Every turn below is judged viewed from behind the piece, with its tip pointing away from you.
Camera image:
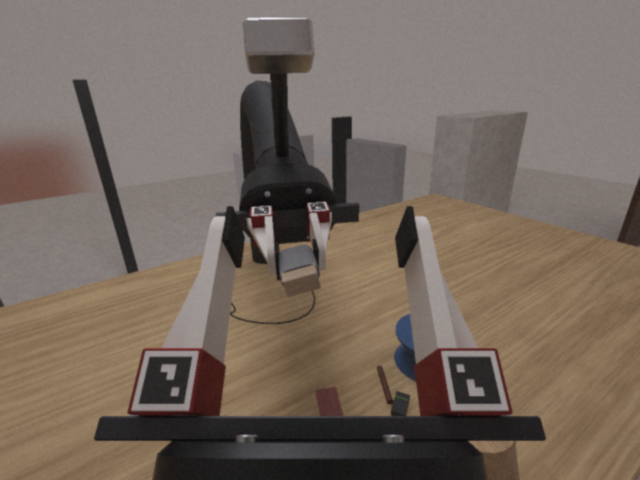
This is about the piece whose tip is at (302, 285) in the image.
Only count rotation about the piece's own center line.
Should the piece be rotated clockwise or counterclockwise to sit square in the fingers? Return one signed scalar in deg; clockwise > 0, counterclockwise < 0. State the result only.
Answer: -11
